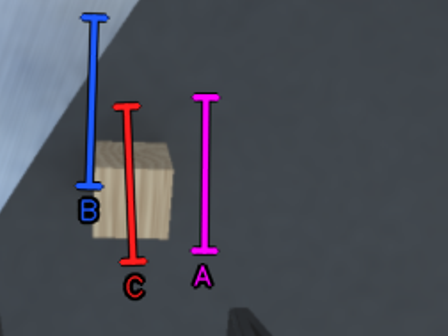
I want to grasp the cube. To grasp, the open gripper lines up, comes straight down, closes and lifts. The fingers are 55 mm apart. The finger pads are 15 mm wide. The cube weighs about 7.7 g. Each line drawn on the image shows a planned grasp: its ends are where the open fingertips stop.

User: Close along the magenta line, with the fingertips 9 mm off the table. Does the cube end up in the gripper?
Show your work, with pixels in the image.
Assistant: Open fingertips: (206, 97) and (204, 250)
Way in: clear.
Between the pads: nothing. They close 5 mm to the side of it.
Answer: No
